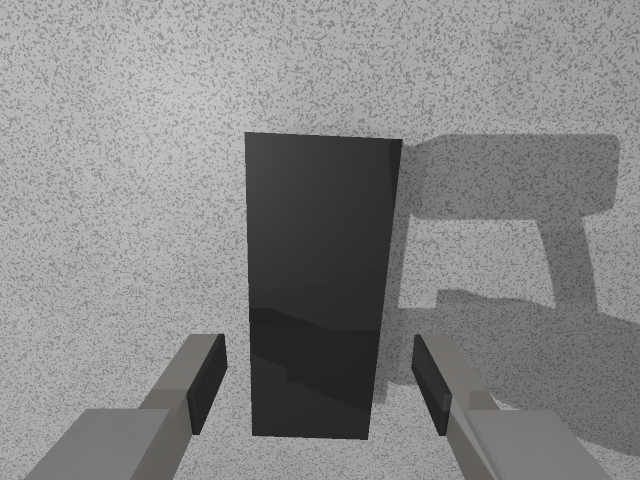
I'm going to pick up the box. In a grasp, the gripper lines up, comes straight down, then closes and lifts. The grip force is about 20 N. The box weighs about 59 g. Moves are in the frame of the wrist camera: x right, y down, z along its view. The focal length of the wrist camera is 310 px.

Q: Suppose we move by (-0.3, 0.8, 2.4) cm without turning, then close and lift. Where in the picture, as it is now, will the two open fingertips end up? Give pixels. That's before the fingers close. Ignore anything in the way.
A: (236, 349) and (388, 349)

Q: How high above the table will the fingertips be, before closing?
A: 3.5 cm

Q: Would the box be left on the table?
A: Yes.

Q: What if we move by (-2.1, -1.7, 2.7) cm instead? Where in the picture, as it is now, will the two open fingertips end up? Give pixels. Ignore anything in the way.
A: (197, 288) and (345, 289)

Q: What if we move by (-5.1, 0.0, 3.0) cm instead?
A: (131, 326) and (276, 326)
